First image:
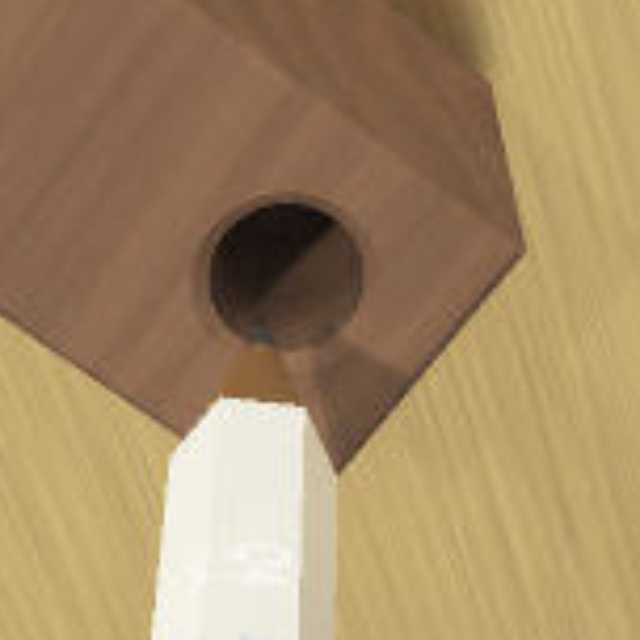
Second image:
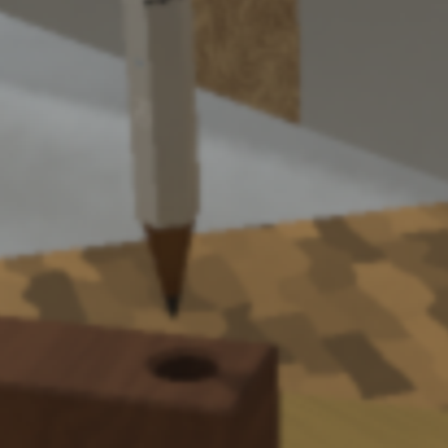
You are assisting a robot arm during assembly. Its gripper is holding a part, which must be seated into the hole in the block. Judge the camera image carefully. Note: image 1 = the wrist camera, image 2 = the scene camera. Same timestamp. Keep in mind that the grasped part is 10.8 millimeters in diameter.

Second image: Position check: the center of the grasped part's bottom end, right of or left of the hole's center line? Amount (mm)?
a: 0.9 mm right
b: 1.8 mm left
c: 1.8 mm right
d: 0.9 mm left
b
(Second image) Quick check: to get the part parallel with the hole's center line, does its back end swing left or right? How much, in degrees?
0°
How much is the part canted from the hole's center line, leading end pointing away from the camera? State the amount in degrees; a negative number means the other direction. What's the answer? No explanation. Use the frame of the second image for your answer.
4
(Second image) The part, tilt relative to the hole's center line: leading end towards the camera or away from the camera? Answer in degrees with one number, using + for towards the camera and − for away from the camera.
-4
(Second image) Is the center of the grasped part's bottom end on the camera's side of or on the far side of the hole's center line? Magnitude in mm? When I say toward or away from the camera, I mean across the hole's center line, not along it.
Camera's side, 0.4 mm
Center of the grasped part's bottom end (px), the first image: [260, 332]
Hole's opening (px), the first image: [286, 285]
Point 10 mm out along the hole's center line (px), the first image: [287, 342]
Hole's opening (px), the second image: [186, 364]
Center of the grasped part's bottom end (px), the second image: [173, 316]
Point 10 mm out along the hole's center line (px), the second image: [184, 308]
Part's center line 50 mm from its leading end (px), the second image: [158, 27]
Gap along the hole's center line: 8.8 mm
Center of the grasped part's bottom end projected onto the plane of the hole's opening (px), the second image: [175, 365]
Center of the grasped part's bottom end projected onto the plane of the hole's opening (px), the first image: [260, 283]
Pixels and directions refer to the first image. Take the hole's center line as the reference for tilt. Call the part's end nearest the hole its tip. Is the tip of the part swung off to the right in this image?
Yes.
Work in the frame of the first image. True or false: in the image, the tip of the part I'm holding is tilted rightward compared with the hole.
True
